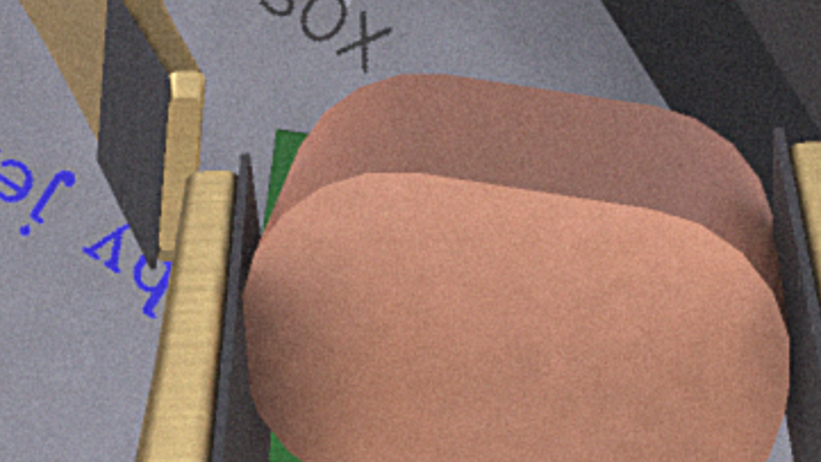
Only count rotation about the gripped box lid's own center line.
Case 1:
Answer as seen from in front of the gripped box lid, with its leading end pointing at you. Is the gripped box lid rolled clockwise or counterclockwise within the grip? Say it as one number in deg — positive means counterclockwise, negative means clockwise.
10.7
